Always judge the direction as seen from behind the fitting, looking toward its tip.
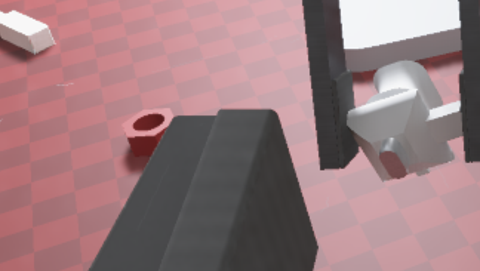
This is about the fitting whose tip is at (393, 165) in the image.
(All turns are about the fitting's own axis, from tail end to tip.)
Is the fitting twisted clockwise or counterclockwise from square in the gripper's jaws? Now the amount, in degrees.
17° clockwise
